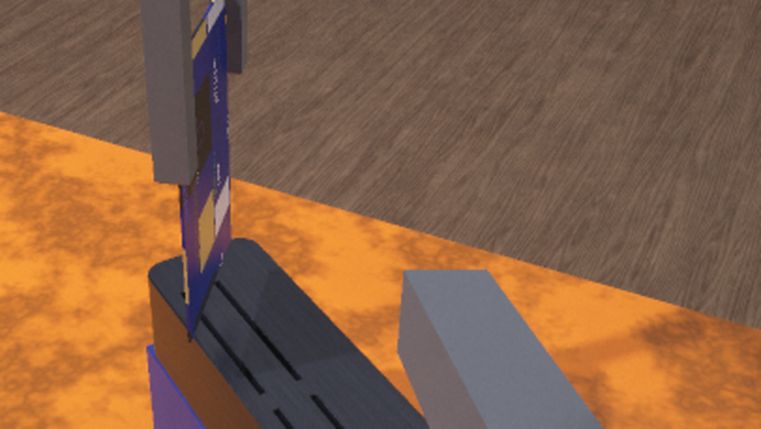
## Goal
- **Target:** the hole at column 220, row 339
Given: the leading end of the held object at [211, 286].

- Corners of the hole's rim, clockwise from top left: [180, 293], [186, 292], [265, 391], [259, 393]
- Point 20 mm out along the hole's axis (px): [218, 289]
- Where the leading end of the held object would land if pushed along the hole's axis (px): [213, 329]
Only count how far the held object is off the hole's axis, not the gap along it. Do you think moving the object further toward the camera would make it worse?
No
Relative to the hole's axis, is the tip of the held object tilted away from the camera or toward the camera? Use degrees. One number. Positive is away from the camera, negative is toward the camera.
0.0
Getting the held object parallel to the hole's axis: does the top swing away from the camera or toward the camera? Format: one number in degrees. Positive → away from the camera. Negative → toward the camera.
0.0
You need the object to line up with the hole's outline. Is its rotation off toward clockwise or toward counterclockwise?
It's off toward clockwise.
